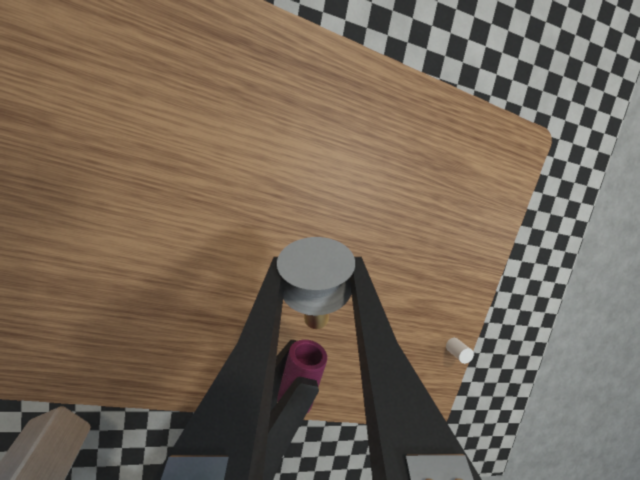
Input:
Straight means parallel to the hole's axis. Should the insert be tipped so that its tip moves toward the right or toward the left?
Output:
Its tip should move toward the left.
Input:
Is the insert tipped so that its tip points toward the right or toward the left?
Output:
Its tip points toward the right.
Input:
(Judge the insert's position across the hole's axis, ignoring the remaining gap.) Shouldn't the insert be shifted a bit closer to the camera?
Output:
Yes
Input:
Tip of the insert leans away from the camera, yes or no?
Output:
Yes
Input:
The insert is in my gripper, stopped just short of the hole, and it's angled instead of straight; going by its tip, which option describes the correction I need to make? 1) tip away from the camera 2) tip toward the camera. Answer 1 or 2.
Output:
2
